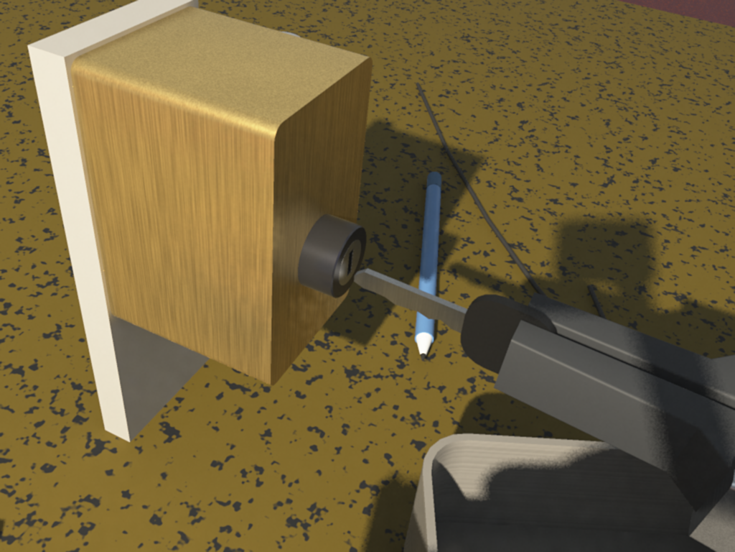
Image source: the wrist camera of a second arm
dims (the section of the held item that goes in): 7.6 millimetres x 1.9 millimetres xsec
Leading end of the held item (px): [355, 276]
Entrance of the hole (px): [350, 262]
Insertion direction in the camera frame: [-0.90, -0.34, 0.28]
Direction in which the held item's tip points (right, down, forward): [-0.88, -0.36, 0.32]
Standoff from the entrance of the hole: 2.1 mm
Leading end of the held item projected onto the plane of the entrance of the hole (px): [349, 273]
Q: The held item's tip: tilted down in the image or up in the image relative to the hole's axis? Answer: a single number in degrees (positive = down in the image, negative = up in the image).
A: -2
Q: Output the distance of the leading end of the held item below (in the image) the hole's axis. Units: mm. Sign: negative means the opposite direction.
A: 3.1
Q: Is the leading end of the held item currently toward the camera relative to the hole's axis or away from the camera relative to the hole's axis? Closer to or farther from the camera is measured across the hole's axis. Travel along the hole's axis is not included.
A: Away
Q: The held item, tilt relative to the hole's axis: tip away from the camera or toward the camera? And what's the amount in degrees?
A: Away, 2 deg
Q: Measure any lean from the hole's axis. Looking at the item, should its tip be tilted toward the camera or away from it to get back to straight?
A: toward
